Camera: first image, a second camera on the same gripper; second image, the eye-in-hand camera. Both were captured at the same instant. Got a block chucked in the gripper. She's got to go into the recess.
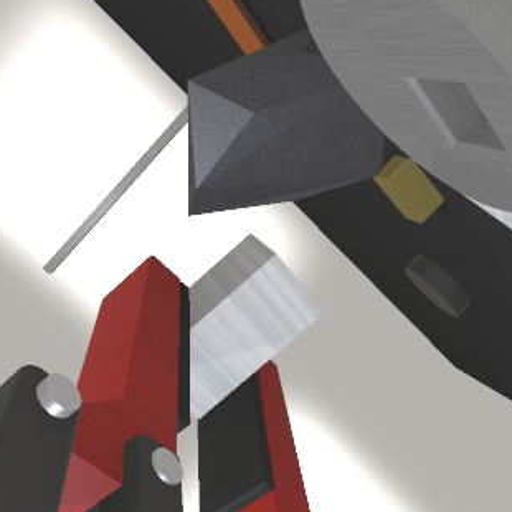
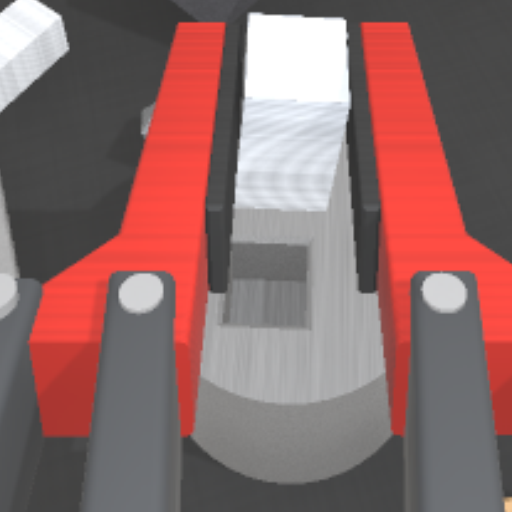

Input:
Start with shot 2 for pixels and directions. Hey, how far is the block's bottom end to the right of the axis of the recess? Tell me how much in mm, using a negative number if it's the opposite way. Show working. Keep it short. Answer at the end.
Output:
Tip at (280, 167), recess at (266, 280)
Gap along the axis ≈ 40.0 mm
Pushed straight in, it lands at (282, 280)
Its miss has a component of 15.7 px to the right
Scale that way ≈ 5.11 px/mm
Offset = 15.7 / 5.11 = 3.1 mm
Answer: 3.1

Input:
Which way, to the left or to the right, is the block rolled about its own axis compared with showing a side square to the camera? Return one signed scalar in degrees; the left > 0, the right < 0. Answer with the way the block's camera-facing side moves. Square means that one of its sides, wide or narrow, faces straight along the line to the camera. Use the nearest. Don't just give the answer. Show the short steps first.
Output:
Across its tip, its midline runs from (235, 165) to (324, 169)
Square to the camera, that would run from (236, 159) to (324, 174)
So it's rolled about 7° to the right
Answer: -7

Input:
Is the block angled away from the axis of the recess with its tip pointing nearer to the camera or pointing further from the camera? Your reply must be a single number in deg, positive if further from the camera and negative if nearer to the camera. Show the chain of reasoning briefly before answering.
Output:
If it were straight, the block would be seen about 31° from end-on
It's seen about 31° from end-on
Its tail end leans 31 - 31 = 0°
Answer: 0

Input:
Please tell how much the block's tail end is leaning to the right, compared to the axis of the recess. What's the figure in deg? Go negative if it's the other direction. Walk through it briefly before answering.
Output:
Tip at (280, 167)
30 mm back along its center line: (297, 56)
If it were straight, that would be at (278, 55)
The difference has a component of 18.9 px to the right
At about 6.76 px/mm, that's 18.9 / 6.76 = 2.8 mm
Its tail end leans asin(2.8 / 30) = 5° that way, so its tip points to the left
Answer: 5

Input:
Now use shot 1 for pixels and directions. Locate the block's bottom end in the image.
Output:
(286, 271)

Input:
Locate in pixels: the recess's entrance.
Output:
(457, 118)

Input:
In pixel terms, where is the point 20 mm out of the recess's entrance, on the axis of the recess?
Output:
(374, 202)

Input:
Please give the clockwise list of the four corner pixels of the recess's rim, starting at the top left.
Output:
(410, 82), (463, 87), (507, 157), (452, 144)

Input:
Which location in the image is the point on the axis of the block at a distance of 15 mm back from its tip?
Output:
(225, 324)

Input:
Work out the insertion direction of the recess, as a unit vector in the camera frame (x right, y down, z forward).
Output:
[0.69, -0.71, -0.16]

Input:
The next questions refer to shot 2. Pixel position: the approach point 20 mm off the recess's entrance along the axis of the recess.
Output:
(264, 228)

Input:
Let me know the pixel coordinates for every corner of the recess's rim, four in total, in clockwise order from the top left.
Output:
(229, 239), (308, 242), (305, 323), (221, 320)

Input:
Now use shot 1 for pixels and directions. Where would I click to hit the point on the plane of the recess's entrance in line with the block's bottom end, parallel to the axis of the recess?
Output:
(448, 105)
